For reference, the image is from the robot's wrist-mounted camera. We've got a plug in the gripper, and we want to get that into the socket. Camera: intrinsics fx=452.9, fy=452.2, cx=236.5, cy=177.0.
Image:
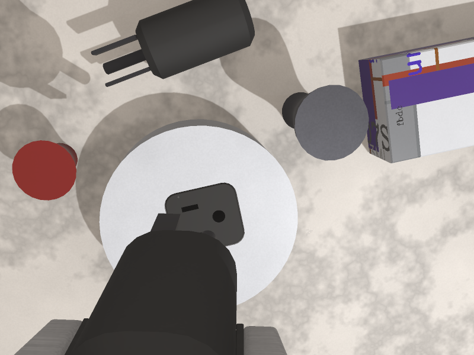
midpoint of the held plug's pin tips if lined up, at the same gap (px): (212, 282)
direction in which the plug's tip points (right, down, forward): [0.01, -0.32, 0.95]
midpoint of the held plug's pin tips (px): (187, 236)
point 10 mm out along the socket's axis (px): (206, 227)
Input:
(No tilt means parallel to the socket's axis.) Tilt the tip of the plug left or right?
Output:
Left
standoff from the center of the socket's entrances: 58 mm
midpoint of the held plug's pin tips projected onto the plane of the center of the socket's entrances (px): (187, 185)
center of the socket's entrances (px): (205, 219)
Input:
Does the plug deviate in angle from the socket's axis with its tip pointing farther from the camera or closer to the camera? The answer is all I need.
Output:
closer
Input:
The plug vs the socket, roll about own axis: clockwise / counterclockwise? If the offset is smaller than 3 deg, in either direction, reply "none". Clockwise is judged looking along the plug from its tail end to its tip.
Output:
clockwise
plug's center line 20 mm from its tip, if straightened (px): (187, 265)
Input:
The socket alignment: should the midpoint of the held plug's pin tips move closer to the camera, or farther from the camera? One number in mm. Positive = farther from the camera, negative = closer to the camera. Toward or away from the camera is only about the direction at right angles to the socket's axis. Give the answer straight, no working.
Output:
+15
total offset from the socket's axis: 17 mm
